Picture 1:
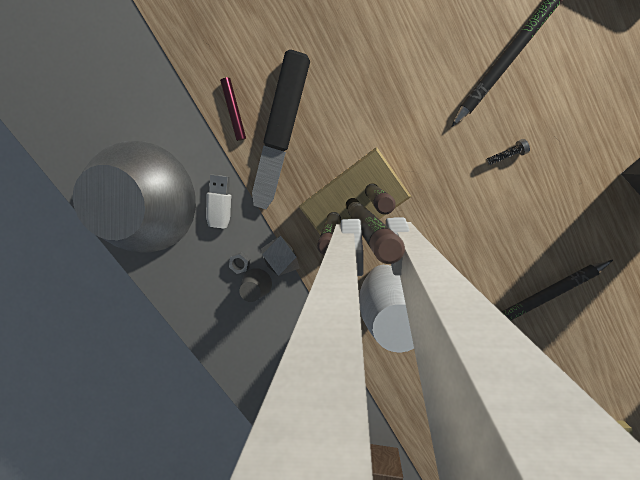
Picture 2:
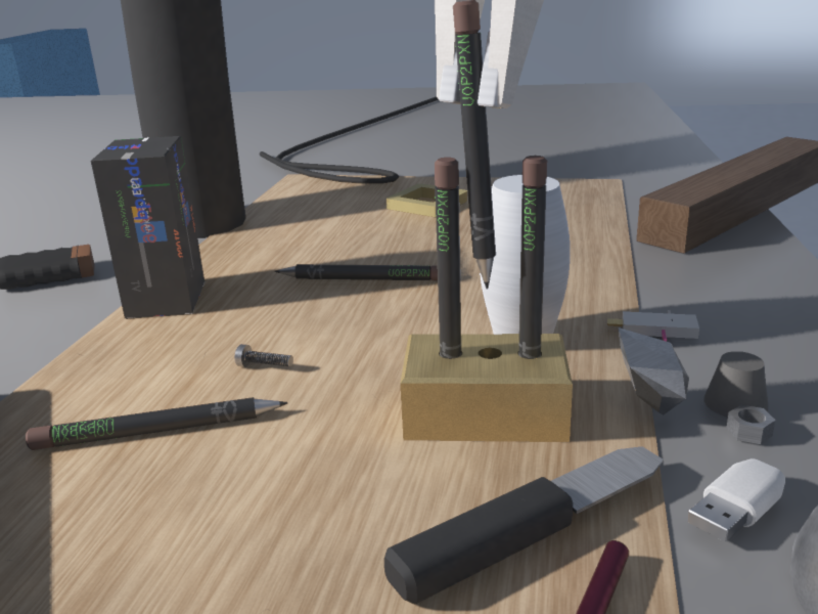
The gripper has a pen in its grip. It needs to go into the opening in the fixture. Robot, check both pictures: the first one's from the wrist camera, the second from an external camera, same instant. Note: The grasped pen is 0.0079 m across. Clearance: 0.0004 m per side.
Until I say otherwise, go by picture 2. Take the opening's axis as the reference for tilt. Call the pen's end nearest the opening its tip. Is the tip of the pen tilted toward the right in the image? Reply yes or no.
yes
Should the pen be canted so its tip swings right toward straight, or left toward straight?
Left
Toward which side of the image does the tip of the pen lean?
Right
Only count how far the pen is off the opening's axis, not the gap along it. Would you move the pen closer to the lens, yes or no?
No
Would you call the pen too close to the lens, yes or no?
Yes
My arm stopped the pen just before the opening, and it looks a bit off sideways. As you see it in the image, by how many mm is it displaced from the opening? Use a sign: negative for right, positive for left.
+1 mm
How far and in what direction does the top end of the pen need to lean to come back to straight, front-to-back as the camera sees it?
3° toward the camera
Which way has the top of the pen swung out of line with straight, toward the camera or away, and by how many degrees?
Away from the camera, 3°
